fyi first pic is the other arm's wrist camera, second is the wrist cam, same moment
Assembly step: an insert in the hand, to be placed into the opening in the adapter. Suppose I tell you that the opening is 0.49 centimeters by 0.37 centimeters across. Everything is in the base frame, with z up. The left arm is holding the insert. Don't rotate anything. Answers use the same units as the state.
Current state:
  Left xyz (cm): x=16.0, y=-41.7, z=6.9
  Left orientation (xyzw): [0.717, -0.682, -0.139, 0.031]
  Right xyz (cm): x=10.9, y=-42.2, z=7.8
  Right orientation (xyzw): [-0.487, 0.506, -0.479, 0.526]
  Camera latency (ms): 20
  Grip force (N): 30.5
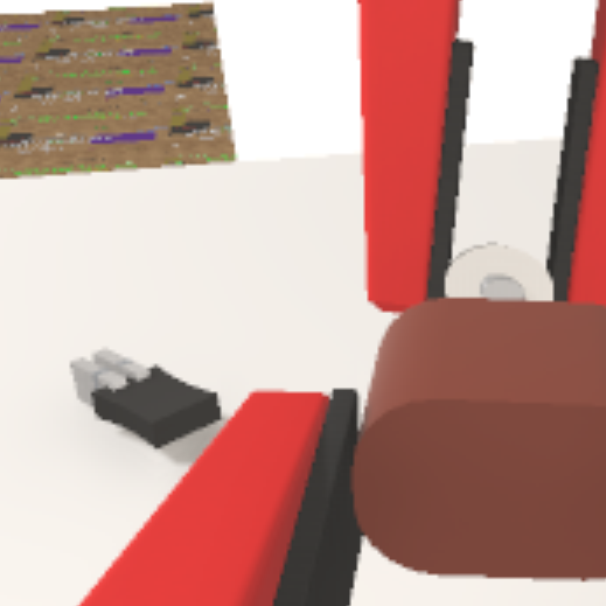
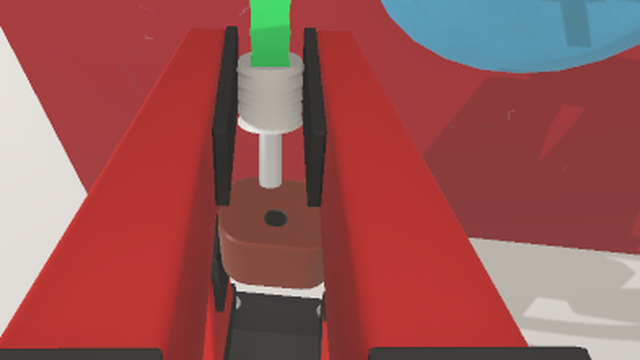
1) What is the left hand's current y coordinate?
-41.7
